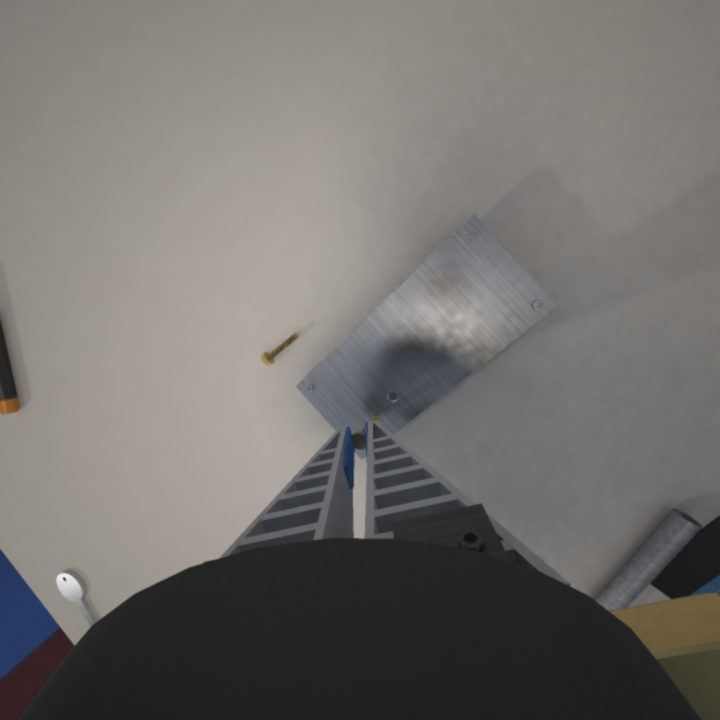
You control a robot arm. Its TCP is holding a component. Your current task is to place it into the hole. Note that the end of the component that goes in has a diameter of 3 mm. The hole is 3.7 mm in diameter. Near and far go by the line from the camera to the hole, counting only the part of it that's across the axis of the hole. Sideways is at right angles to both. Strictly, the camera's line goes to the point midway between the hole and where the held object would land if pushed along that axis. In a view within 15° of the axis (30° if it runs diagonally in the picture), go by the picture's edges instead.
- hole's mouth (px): (392, 396)
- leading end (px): (375, 417)
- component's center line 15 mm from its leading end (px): (365, 432)
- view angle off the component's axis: 30.2 degrees
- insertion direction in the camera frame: [0.24, -0.20, 0.95]
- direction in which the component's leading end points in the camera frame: [0.33, -0.25, 0.91]
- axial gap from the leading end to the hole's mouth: 0.13 cm
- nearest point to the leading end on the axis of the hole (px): (392, 397)
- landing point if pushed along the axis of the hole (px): (376, 416)
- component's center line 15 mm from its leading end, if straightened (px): (368, 431)

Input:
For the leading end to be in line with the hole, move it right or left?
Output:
right

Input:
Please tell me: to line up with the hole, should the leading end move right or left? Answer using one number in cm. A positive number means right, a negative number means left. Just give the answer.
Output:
0.24

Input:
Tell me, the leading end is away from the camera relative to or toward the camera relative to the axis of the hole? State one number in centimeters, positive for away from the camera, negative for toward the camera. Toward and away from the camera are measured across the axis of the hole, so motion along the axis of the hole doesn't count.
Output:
1.19

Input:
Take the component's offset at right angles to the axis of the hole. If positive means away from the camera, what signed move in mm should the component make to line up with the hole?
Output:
-11.9 mm

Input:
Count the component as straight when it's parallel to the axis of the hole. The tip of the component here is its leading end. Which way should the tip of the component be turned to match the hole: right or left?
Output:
Left

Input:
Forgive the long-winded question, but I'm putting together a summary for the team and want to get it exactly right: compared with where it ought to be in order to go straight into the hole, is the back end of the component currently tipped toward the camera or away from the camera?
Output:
Away

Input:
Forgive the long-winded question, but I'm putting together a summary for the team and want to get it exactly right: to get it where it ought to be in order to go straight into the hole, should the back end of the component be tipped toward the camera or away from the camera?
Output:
Toward
